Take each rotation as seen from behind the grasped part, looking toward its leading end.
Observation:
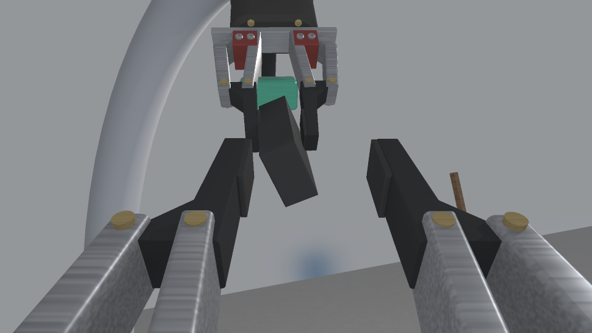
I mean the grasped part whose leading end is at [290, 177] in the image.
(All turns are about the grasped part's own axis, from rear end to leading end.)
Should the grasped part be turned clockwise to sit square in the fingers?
No
